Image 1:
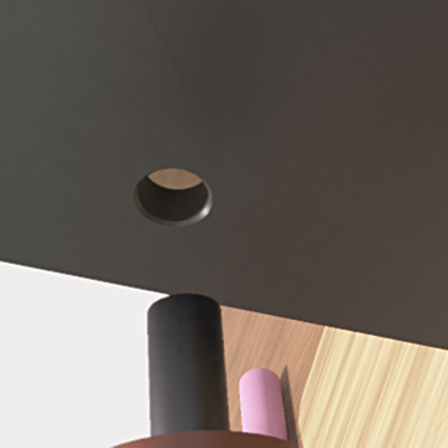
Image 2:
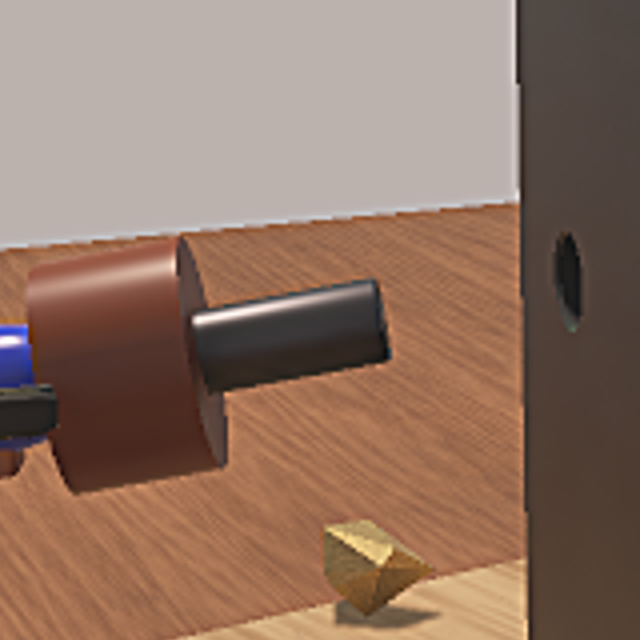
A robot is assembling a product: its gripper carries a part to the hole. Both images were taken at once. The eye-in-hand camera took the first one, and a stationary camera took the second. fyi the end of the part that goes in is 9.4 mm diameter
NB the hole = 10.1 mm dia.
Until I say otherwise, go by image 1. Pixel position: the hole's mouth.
[173, 198]
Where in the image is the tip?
[183, 309]
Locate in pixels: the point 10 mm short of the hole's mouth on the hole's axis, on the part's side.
[168, 248]
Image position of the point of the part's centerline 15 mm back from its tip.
[190, 425]
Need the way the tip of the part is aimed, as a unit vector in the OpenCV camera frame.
[-0.08, -0.82, 0.56]
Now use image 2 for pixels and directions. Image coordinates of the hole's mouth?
[568, 280]
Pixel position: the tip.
[383, 319]
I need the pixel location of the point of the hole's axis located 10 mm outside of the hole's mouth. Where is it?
[480, 287]
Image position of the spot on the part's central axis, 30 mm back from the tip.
[113, 369]
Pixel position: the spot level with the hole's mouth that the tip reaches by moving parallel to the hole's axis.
[571, 304]
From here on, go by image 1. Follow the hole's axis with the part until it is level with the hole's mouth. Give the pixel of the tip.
[192, 196]
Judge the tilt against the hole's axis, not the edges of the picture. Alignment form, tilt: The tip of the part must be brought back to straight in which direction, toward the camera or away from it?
The tip must be brought back 16° away from the camera.
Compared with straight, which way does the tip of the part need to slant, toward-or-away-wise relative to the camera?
Away from the camera
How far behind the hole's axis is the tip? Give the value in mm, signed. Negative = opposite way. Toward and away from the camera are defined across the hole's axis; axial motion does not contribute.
-1
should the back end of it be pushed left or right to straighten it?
left
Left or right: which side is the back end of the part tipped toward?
Right
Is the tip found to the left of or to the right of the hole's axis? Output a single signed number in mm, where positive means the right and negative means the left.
3
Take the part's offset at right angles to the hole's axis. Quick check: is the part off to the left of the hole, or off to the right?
It's off to the right.
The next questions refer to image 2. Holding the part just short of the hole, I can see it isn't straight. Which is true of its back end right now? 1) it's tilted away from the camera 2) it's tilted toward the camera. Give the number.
1
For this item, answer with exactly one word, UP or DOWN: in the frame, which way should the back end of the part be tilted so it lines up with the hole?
UP
